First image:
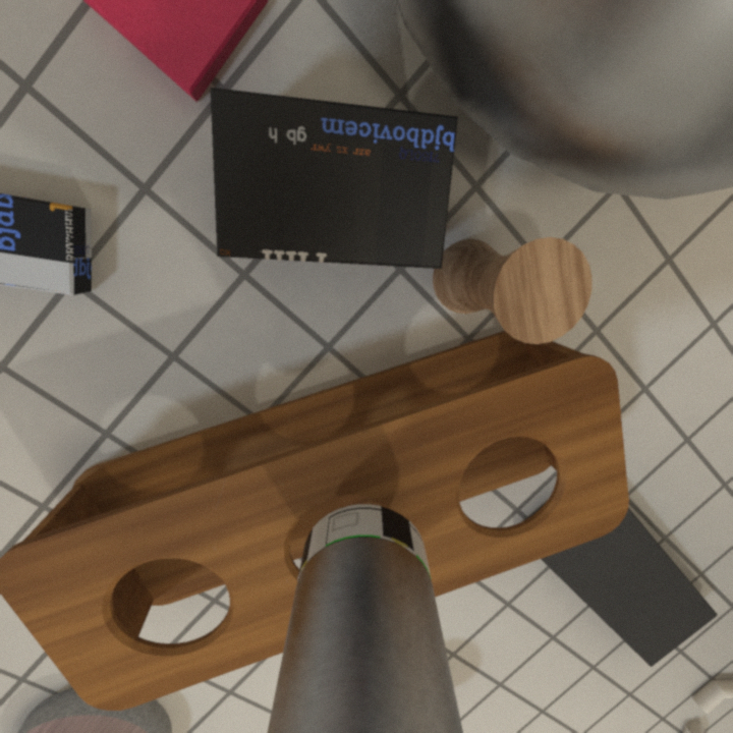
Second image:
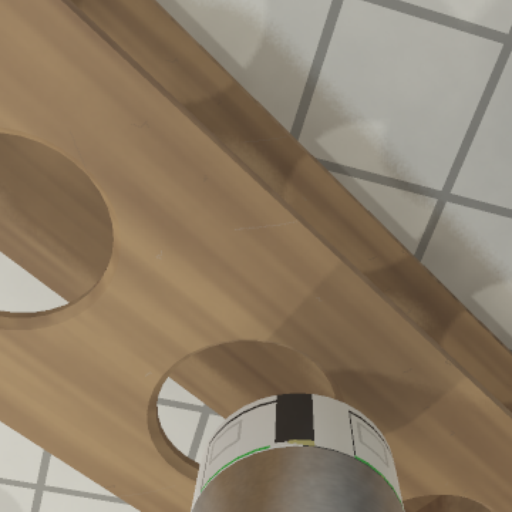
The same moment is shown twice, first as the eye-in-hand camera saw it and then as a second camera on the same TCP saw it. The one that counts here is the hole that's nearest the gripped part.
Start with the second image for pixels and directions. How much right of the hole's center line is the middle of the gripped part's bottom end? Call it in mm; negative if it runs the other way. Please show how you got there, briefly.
Tip at (297, 476), hole at (246, 419)
Gap along the axis ≈ 10.4 mm
Pushed straight in, it lands at (293, 418)
Its miss has a component of 46.5 px right
Scale that way ≈ 6.79 px/mm
Offset = 46.5 / 6.79 = 6.8 mm
Final answer: 6.8
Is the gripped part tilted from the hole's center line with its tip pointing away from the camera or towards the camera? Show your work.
If it were straight, the gripped part would be seen about 48° from end-on
It's seen about 41° from end-on
Its back end leans 48 - 41 = 7° towards the camera, so its tip points away from the camera
Final answer: away
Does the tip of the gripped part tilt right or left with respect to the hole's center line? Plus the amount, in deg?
right, 3°
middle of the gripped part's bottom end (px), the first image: (364, 556)
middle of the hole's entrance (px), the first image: (345, 546)
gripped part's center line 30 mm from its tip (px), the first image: (365, 706)
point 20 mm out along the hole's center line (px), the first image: (355, 619)
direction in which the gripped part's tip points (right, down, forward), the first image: [-0.01, -0.27, 0.96]
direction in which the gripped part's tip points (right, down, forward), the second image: [-0.01, -0.27, 0.96]
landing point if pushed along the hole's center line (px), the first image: (358, 524)
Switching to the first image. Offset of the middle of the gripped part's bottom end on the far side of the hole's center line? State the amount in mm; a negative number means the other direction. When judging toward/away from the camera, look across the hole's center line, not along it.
-5.6
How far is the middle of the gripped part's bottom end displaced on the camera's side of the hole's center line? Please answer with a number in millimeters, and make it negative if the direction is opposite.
5.6
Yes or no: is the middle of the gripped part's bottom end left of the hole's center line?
no
